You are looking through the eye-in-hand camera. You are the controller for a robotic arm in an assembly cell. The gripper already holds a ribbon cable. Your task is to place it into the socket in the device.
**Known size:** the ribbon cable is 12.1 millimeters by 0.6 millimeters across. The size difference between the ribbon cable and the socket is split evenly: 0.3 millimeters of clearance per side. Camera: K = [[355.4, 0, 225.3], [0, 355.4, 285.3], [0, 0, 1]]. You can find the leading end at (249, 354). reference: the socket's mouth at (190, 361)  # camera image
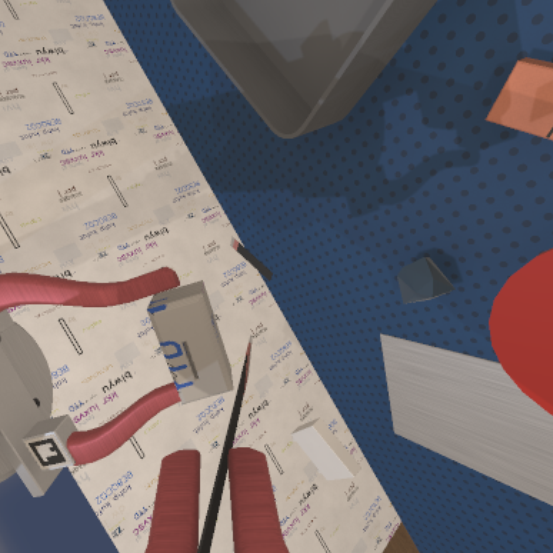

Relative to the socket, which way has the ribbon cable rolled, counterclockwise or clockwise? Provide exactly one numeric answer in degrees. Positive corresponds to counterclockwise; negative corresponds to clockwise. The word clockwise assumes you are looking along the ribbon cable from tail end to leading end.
-20

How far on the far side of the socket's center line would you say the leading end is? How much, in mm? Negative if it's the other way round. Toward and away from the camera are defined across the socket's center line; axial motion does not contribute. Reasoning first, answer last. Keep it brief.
Leading end at (249, 354), socket at (190, 361)
Gap along the axis ≈ 6.0 mm
Pushed straight in, it lands at (247, 345)
Its miss has a component of 12.3 px to the near side
Scale that way ≈ 3.08 px/mm
Offset = 12.3 / 3.08 = 4.0 mm
=> -4.0

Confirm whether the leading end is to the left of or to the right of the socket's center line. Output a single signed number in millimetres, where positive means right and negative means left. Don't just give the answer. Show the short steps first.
Leading end at (249, 354), socket at (190, 361)
Gap along the axis ≈ 6.0 mm
Pushed straight in, it lands at (247, 345)
Its miss has a component of 57.6 px right
Scale that way ≈ 3.4 px/mm
Offset = 57.6 / 3.4 = 16.9 mm
=> +16.9

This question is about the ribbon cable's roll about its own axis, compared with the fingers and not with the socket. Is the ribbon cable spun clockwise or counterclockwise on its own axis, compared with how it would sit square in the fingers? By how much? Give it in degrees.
Clockwise, 4 degrees

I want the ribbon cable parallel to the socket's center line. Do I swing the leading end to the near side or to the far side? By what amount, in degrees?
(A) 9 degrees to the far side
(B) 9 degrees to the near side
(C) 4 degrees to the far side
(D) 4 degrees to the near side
C

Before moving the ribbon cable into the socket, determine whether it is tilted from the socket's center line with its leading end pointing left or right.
Right

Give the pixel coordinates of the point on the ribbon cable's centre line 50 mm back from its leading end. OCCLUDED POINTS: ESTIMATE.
(208, 532)

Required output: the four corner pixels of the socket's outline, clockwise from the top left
(182, 343), (185, 341), (199, 378), (195, 379)

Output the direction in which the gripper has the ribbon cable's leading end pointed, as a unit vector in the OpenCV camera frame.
[0.18, -0.35, 0.92]

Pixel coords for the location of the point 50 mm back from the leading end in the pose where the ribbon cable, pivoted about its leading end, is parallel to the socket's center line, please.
(288, 517)
